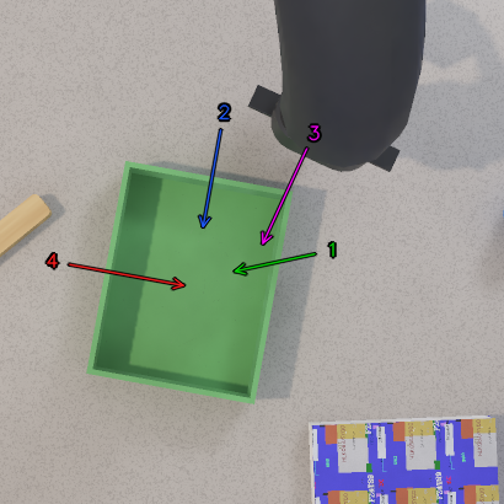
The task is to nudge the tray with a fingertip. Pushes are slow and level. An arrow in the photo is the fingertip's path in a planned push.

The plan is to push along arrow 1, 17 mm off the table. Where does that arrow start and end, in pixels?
From [315, 253] to [235, 271]

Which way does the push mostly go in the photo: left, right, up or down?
left

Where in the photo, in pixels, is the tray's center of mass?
[189, 282]

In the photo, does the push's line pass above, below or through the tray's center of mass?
Through it

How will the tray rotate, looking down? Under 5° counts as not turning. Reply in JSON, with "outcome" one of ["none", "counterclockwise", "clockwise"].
{"outcome": "none"}
